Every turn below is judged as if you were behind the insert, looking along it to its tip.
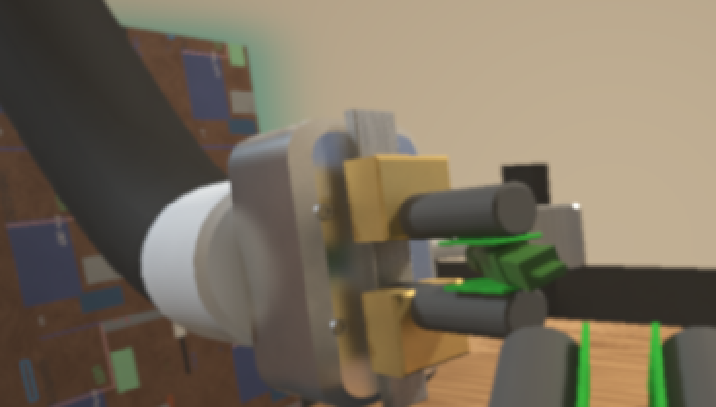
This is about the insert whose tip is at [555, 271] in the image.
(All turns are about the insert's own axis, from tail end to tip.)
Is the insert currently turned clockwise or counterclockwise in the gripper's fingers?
Clockwise
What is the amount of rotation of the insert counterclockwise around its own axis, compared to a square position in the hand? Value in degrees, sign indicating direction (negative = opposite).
-18.7
